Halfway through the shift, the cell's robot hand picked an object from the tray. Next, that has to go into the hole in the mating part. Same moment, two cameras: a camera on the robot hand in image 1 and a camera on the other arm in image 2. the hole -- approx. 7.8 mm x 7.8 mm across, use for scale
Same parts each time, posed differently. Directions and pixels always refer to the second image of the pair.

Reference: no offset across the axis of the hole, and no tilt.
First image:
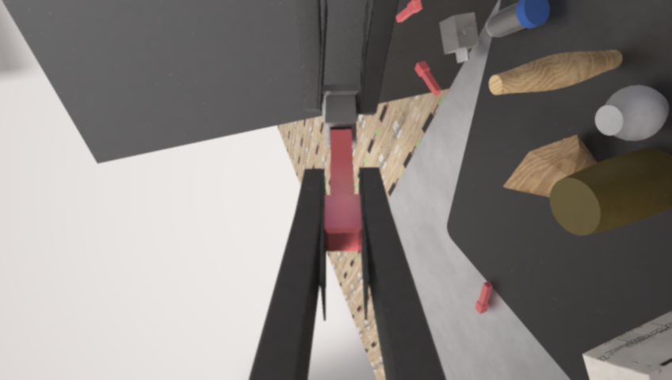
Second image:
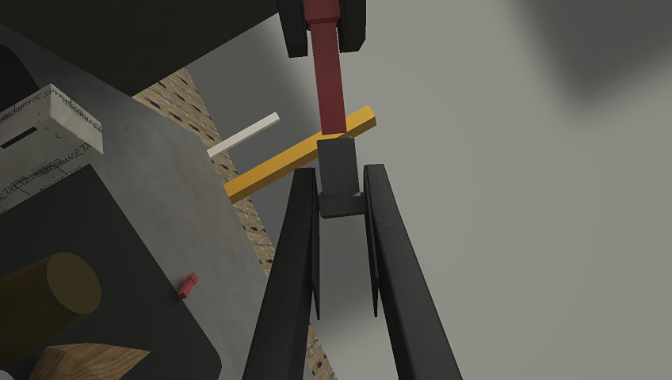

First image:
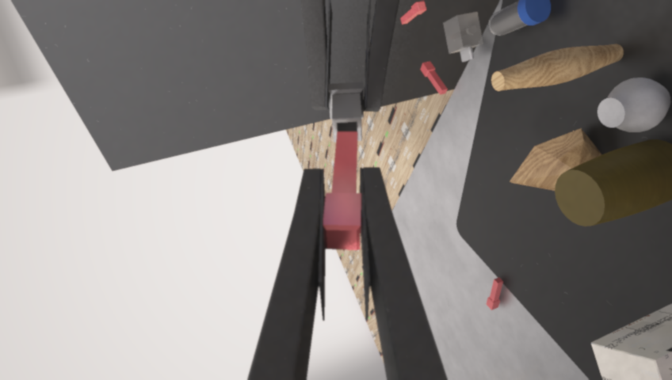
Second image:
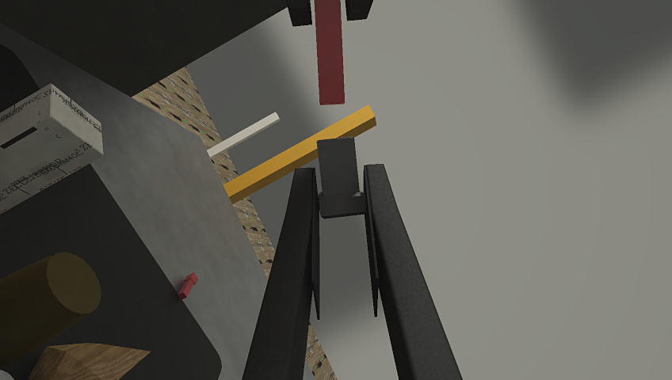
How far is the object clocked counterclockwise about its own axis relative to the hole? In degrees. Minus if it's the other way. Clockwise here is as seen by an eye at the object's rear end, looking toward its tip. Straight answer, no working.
-2
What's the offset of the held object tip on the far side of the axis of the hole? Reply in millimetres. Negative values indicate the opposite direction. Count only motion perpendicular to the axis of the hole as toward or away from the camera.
-3.5
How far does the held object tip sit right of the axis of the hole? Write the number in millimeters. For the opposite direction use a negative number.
0.3
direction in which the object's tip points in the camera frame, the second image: [0.05, 0.99, 0.15]

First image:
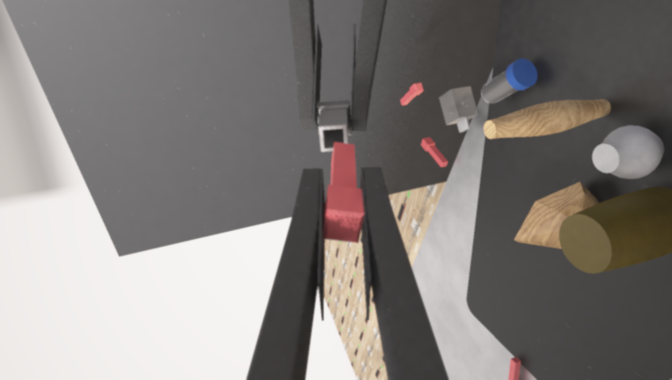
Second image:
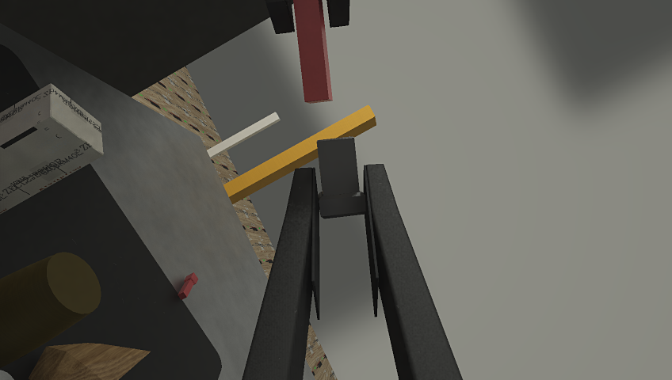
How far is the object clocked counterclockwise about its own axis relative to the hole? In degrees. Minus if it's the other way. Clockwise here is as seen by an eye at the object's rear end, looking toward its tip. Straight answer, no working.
-12
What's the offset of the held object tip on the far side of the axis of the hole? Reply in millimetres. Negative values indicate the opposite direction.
0.1
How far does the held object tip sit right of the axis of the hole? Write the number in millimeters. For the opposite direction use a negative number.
-3.6
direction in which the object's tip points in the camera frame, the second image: [0.11, 0.99, 0.12]

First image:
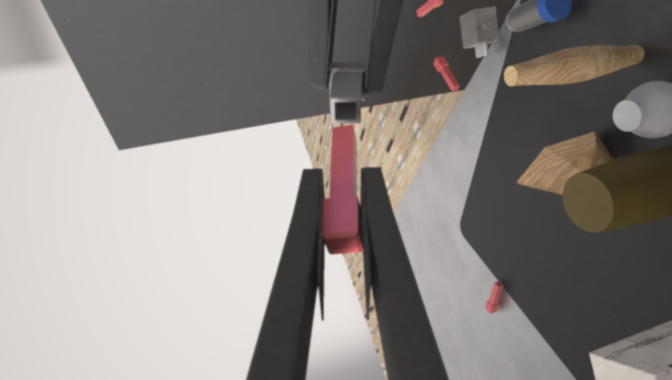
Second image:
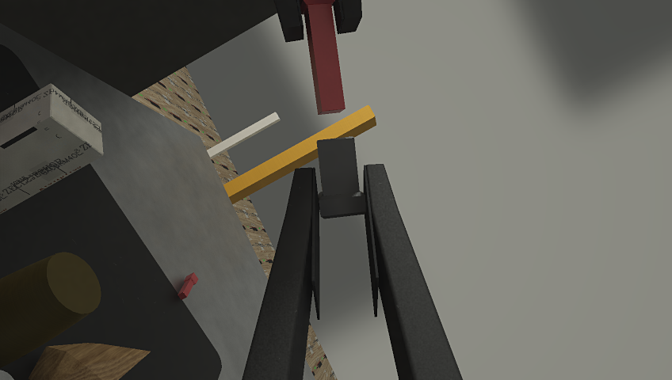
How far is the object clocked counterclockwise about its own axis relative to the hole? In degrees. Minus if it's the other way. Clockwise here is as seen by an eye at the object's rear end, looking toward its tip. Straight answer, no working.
9
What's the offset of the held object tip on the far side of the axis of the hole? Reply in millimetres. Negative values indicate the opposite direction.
3.6
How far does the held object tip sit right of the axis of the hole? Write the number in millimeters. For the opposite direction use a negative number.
-0.1
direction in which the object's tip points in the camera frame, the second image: [0.14, 0.99, 0.05]
